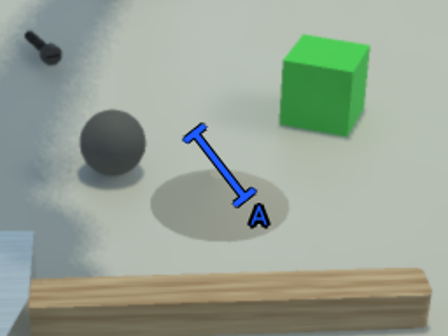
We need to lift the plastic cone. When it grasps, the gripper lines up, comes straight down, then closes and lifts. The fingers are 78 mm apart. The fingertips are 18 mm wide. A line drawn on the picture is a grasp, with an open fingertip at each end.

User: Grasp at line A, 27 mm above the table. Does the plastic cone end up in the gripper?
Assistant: No
